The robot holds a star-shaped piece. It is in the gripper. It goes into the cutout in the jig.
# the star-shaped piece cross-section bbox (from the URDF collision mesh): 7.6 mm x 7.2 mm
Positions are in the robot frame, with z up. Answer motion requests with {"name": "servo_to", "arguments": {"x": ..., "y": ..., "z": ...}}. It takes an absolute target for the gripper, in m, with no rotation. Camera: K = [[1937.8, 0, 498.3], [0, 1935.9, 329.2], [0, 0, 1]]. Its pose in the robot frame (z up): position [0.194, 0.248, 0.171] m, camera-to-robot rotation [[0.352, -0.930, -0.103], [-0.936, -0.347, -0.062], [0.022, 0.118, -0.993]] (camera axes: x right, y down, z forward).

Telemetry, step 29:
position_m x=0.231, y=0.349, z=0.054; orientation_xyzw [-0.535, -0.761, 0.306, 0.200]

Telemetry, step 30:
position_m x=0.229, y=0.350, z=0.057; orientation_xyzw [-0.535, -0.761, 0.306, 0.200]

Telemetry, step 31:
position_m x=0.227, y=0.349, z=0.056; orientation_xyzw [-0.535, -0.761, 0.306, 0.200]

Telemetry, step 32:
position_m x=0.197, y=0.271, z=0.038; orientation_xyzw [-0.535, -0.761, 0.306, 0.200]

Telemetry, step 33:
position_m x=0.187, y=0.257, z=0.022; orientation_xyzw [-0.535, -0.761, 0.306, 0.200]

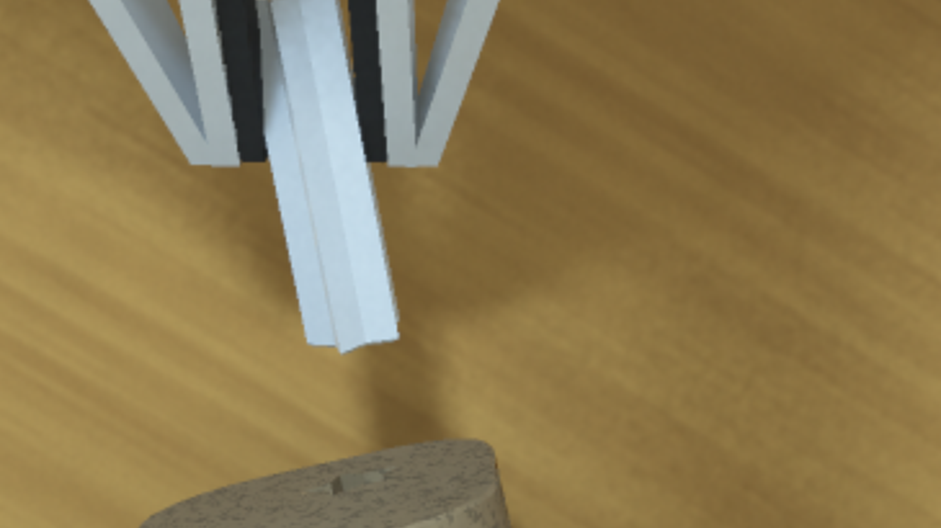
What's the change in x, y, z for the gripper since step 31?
x=-0.040, y=-0.092, z=-0.034

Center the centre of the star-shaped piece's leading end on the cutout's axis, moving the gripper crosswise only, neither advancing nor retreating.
{"name": "servo_to", "arguments": {"x": 0.185, "y": 0.259, "z": 0.022}}

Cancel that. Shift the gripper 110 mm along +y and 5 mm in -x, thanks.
{"name": "servo_to", "arguments": {"x": 0.182, "y": 0.367, "z": 0.022}}
